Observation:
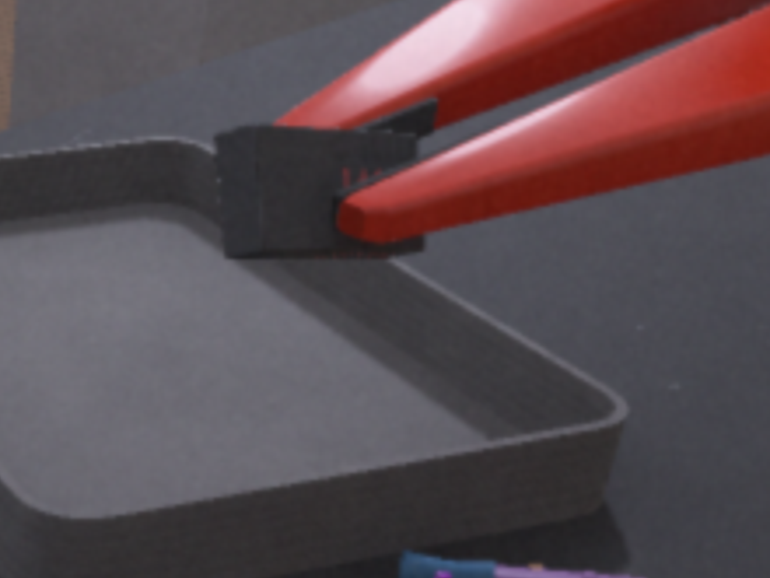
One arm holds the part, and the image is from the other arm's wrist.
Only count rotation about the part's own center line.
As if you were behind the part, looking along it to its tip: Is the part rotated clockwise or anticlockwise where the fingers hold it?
clockwise
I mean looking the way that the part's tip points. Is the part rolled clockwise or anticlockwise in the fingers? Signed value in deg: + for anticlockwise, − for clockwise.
-29
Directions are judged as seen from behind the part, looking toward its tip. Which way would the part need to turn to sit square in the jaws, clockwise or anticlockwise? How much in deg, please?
29° anticlockwise
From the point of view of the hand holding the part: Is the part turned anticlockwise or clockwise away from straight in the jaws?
clockwise
